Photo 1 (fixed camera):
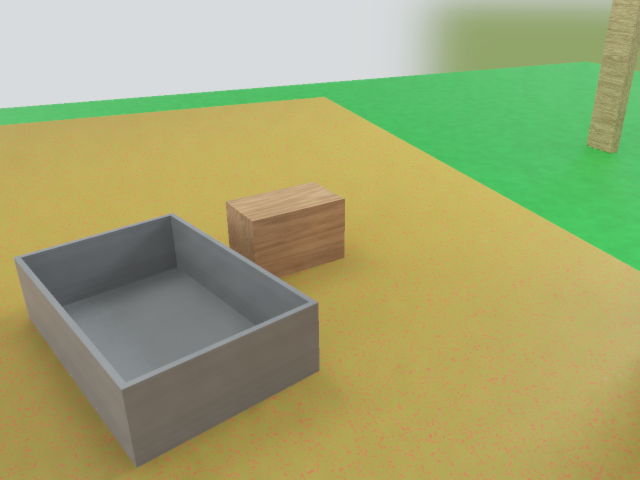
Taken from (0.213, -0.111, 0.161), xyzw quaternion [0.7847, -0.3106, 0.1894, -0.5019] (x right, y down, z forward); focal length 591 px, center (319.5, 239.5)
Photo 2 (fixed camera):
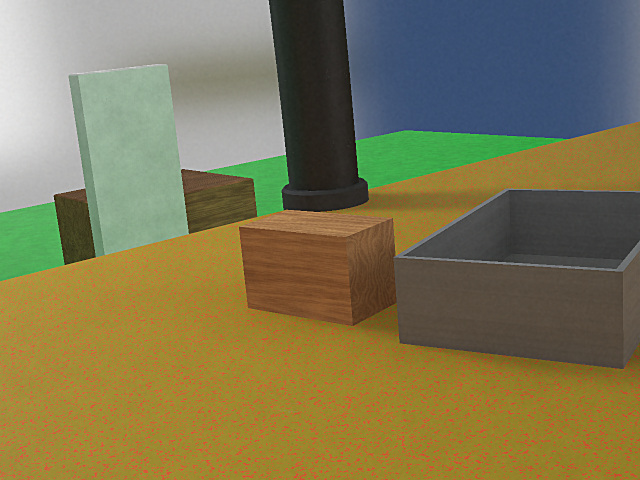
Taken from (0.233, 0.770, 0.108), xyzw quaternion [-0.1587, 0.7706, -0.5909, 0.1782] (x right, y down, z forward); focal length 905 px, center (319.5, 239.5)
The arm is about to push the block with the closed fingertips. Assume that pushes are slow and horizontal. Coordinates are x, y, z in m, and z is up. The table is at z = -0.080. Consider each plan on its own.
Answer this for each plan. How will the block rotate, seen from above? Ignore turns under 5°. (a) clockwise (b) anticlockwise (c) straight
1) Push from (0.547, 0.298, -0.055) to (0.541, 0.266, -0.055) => a
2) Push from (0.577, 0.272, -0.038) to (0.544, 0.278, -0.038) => b
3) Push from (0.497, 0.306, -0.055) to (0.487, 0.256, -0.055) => b
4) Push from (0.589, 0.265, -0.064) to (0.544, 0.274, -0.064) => b
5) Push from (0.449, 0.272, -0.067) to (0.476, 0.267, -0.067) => c
